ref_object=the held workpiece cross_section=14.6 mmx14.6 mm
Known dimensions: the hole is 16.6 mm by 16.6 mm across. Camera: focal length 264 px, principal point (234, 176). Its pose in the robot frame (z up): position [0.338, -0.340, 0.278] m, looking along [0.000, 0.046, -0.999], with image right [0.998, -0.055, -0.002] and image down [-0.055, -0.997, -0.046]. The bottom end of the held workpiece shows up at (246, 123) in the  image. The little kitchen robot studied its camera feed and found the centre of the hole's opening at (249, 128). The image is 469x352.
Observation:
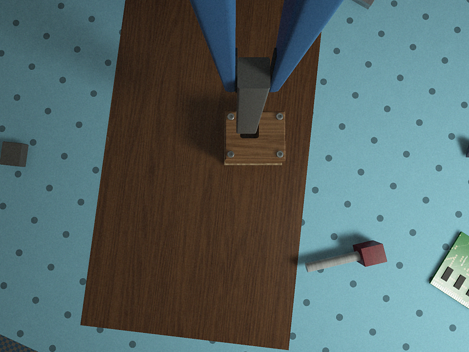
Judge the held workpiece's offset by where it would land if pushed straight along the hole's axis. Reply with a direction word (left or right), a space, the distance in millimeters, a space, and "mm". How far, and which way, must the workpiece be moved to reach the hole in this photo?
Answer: right 4.6 mm

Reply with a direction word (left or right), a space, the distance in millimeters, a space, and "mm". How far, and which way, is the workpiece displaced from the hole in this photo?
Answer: left 4.6 mm

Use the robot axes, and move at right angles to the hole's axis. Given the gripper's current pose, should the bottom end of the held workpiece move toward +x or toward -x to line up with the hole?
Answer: +x

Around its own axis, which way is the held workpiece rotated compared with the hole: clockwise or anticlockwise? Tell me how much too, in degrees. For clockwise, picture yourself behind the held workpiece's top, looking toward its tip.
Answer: 0°

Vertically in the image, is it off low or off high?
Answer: Low

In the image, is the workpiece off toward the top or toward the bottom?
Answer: Bottom

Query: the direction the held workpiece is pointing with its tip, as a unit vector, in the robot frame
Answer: [-0.01, -0.05, -1.00]

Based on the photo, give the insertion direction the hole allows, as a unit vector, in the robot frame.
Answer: [0.00, 0.00, -1.00]

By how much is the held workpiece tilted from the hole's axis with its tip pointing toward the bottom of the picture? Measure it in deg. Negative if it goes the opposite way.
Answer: 3

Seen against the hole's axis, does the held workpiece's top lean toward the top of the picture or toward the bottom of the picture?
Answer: Up
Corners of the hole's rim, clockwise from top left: (240, 119), (258, 119), (258, 138), (240, 138)
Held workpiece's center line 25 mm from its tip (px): (247, 112)
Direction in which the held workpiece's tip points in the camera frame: [0.00, 0.10, 1.00]

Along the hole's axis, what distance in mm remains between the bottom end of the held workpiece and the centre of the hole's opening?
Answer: Hard to tell when looking along the axis: about 22 to 47 mm. A side view would help.
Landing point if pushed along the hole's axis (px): (244, 134)
